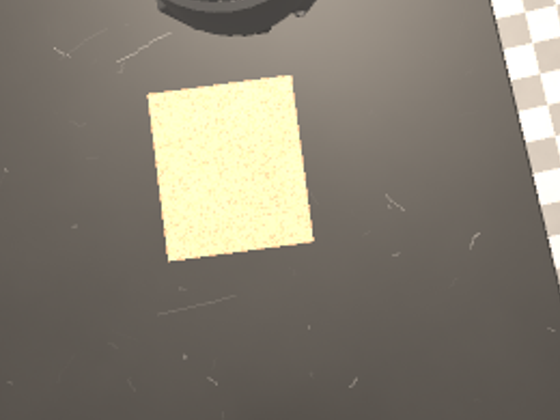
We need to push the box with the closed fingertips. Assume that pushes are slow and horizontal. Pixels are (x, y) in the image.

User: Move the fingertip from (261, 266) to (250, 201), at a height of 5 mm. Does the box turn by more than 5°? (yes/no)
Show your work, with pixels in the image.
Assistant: In the image, it goes mostly up.
The center of mass is at (237, 164). Projected to the push's height, it's at (243, 162).
The push's line passes through the center of mass.
Pushing up, through the center of mass, slides it with almost no turn.
Answer: no
